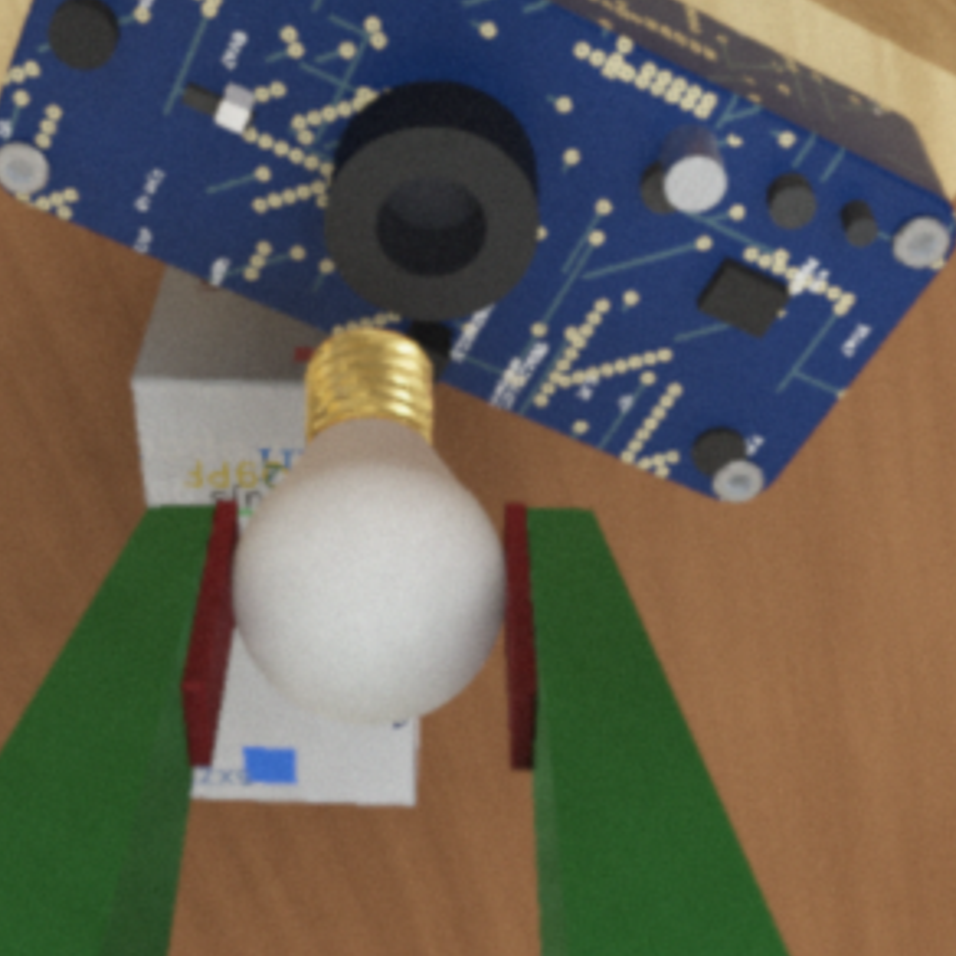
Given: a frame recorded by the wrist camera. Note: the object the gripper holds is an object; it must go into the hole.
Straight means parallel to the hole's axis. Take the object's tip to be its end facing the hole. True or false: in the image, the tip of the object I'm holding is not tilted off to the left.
False
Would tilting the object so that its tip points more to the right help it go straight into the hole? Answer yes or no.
yes
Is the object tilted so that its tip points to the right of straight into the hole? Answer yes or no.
no
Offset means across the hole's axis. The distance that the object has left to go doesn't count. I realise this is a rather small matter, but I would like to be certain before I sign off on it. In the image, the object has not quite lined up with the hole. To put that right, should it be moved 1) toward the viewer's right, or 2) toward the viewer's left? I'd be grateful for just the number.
1
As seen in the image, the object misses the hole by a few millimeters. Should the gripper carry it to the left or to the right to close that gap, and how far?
To the right, 5.2 mm
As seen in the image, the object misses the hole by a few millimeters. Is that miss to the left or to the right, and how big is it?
To the left, 5.2 mm
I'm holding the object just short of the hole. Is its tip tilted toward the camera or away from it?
Toward the camera.
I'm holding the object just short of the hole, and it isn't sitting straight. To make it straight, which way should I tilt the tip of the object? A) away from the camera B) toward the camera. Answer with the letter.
A
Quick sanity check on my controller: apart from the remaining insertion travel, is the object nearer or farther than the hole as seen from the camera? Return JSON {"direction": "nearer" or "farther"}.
{"direction": "nearer"}
